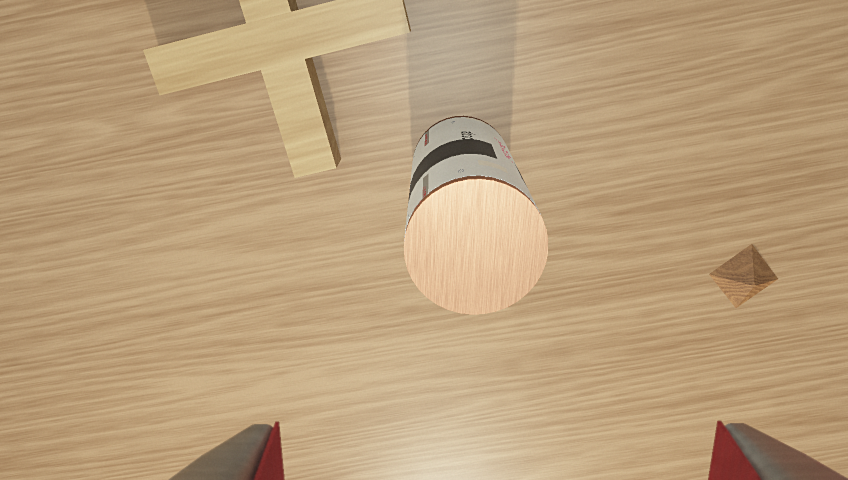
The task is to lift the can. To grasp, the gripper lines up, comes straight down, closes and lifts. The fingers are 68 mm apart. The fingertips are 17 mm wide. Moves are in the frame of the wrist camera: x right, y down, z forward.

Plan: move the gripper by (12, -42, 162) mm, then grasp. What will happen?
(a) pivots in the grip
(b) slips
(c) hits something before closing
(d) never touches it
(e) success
e

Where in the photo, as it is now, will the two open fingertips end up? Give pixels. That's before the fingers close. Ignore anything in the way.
(396, 227) and (568, 226)

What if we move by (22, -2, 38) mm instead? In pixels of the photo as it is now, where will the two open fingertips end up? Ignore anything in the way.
(419, 398) and (736, 397)

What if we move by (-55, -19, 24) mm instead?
(27, 330) and (375, 328)

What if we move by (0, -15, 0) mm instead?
(283, 372) and (709, 371)
